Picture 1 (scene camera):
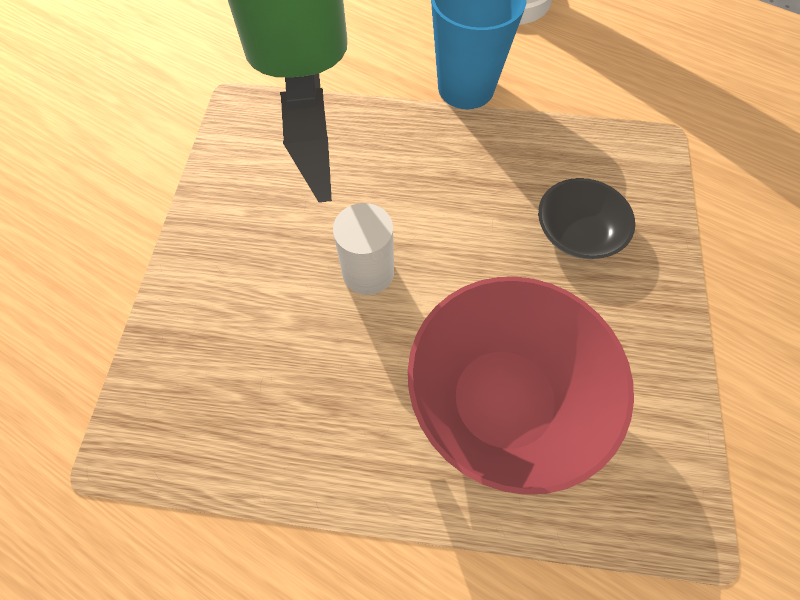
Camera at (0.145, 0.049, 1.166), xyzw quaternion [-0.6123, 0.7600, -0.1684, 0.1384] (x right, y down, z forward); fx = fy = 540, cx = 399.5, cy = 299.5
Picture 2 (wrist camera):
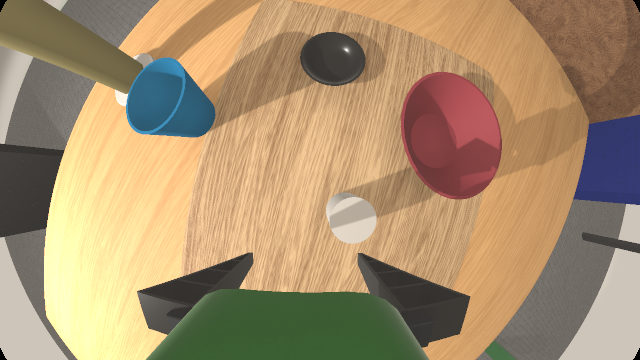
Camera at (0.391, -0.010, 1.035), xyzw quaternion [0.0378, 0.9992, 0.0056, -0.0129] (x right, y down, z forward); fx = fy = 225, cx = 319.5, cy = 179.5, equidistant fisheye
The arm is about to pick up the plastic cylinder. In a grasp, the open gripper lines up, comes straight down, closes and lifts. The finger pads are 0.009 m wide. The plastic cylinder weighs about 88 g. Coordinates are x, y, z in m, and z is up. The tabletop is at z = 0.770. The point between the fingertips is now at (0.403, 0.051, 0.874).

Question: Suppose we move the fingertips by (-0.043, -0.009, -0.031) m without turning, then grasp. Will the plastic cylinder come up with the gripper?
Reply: No.

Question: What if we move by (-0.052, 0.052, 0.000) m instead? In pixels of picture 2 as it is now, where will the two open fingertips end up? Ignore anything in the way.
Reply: (325, 311) and (416, 302)

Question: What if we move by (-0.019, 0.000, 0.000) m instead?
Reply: (277, 257) and (382, 255)
